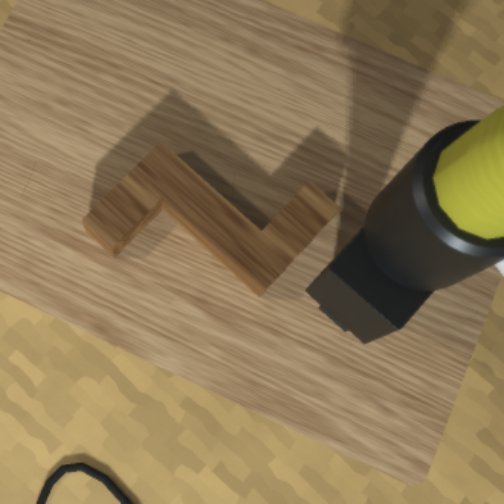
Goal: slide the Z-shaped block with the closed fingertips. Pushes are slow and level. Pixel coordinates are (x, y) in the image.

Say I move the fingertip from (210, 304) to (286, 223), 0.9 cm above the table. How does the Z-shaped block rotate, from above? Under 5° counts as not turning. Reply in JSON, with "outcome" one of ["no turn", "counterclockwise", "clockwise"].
{"outcome": "counterclockwise"}
